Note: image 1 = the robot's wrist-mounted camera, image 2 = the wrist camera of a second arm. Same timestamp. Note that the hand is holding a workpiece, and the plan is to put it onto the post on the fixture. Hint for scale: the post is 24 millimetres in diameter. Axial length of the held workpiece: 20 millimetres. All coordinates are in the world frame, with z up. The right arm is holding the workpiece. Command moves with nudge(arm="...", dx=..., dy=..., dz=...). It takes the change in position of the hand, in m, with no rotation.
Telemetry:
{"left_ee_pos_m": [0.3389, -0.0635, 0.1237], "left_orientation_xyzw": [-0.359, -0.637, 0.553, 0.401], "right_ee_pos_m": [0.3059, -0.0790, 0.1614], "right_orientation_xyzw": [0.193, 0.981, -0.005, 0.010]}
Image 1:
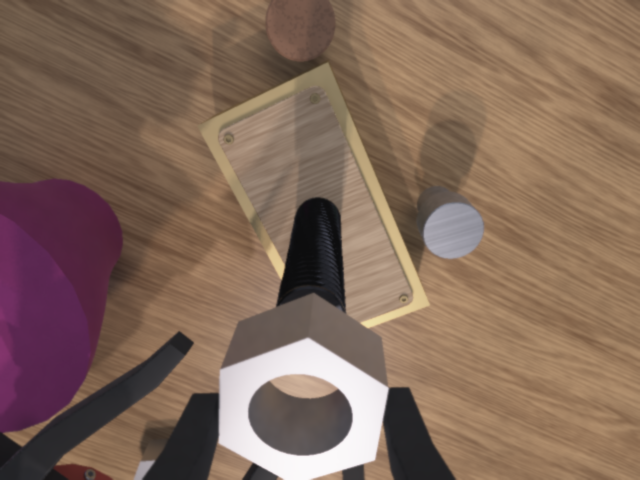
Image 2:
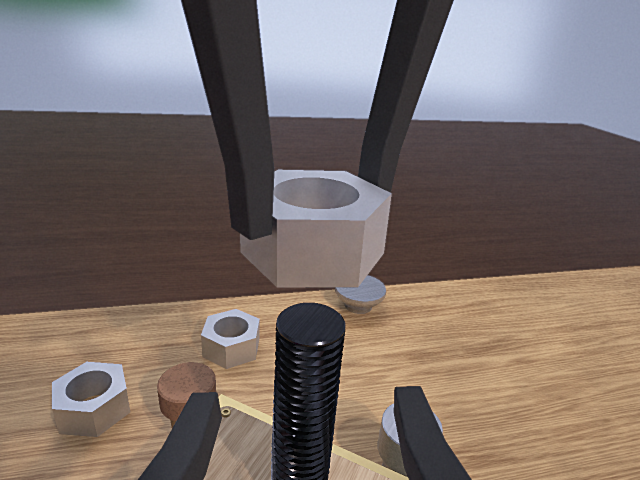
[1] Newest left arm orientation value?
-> [-0.359, -0.637, 0.553, 0.401]
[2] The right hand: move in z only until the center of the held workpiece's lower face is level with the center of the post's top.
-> nudge(arm="right", dx=0.0000, dy=0.0000, dz=-0.0248)
